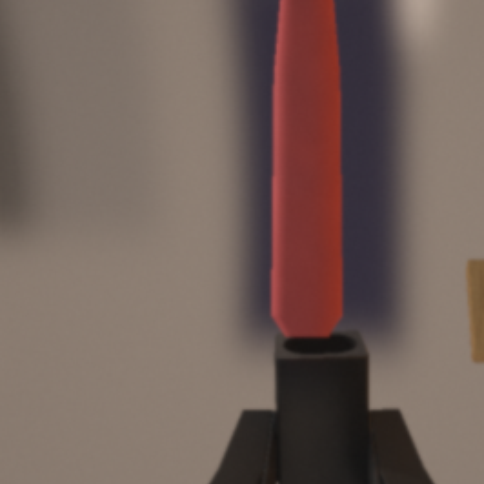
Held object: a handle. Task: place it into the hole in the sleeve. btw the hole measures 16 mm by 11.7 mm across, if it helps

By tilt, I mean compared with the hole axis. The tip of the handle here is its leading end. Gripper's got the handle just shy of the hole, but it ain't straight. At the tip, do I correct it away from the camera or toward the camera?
Away

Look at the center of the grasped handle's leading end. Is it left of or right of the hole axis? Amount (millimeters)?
3 mm left

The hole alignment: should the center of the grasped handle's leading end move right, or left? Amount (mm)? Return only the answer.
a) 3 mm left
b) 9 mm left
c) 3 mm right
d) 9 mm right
c

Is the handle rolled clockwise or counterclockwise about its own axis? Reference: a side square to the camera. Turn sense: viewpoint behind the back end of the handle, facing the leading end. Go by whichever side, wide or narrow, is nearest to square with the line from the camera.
Clockwise

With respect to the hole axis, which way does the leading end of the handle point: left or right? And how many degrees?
0°

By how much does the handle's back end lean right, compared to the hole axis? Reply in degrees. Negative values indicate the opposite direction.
0

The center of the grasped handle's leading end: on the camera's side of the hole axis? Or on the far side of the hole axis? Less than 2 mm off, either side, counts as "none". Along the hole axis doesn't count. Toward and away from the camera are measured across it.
Camera's side

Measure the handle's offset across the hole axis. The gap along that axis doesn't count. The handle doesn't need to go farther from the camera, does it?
Yes, it does.

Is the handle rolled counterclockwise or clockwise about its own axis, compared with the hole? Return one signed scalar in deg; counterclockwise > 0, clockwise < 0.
-26
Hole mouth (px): (320, 343)
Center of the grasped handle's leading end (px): (306, 336)
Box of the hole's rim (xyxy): [283, 333, 357, 354]
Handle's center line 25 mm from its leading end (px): (306, 210)
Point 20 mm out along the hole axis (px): (319, 252)
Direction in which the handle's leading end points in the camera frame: [0.01, 0.99, -0.17]
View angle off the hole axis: 68°
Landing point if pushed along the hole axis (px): (307, 364)
